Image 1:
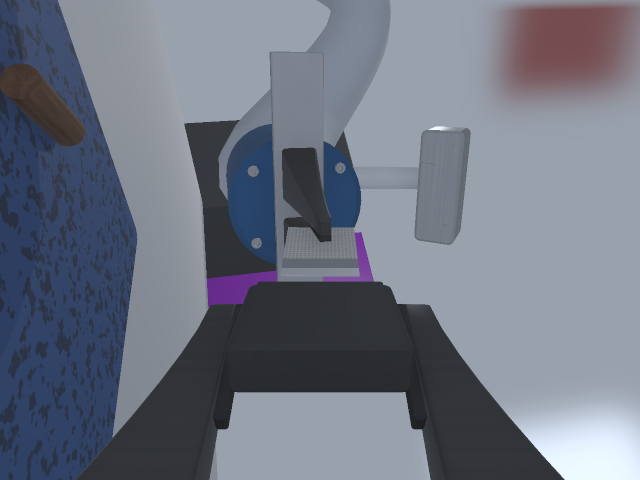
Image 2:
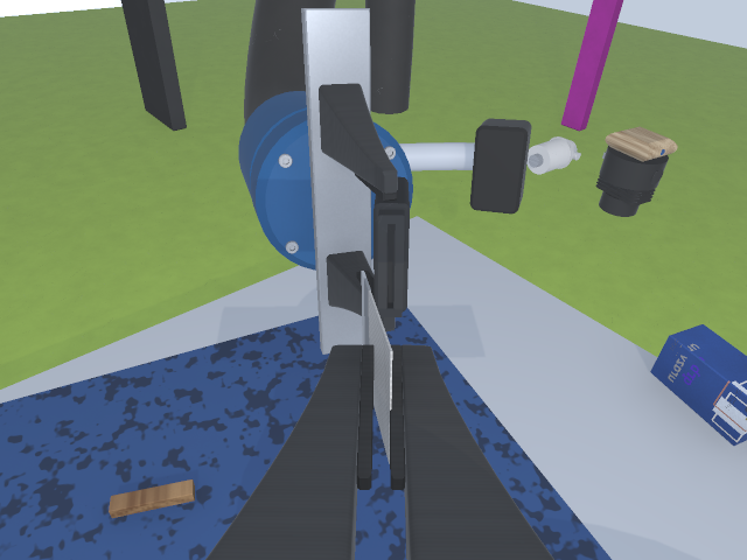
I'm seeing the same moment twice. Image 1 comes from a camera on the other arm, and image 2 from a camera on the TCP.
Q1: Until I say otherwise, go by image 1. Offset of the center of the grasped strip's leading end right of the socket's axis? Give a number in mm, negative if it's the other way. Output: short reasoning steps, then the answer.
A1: Leading end at (320, 275), socket at (320, 294)
Gap along the axis ≈ 28.3 mm
Pushed straight in, it lands at (320, 316)
Its miss has a component of 0.1 px right
Scale that way ≈ 3.91 px/mm
Offset = 0.1 / 3.91 = 0.0 mm
So: 0.0
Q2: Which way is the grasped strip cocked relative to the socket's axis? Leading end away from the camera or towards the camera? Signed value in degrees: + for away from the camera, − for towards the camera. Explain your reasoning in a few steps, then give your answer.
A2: Leading end at (320, 275)
20 mm back along its center line: (320, 244)
If it were straight, that would be at (320, 255)
The difference has a component of 11.0 px towards the camera
At about 2.65 px/mm, that's 11.0 / 2.65 = 4.2 mm
Its rear end leans asin(4.2 / 20) = 12° that way, so its leading end points away from the camera
So: 12
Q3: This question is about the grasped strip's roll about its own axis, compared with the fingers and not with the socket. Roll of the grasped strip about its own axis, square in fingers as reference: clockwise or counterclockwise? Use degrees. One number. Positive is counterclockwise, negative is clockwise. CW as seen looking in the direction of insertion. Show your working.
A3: Across its leading end, its midline runs from (282, 275) to (358, 275)
Square in the fingers, that would run from (282, 275) to (358, 275)
So it's rolled about 0°
So: 0
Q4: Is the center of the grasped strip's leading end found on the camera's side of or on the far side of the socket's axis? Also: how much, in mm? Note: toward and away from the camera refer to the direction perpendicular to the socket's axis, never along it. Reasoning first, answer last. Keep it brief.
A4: Image 1: leading end at (320, 275), socket at (320, 294)
Image 2: leading end at (363, 319), socket at (390, 268)
Let g be the gap along the axis, d the offset away from image 1's camera, and s the offset to the right in image 1
s ≈ 0.0 mm
In image 1 it looks 6.0 mm out along the axis: 0.41 g - 0.91 d = 6.0
In image 2 it looks -6.0 mm across the axis (right is positive): -1.0 d - 0.02 s = -6.0
Solving: g = 28.0 mm, d = 6.0 mm
So: 6.0 mm to the far side
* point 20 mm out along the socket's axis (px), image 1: (320, 266)
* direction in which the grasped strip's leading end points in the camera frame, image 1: [-0.01, 0.49, -0.87]
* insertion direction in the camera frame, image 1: [0.00, 0.29, -0.96]
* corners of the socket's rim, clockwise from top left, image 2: (388, 224), (394, 224), (393, 309), (387, 309)
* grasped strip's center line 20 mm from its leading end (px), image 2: (378, 368)
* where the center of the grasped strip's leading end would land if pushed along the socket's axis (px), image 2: (369, 268)
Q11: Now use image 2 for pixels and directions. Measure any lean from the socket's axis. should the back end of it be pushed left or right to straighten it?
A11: left
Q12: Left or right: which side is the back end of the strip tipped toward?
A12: Right
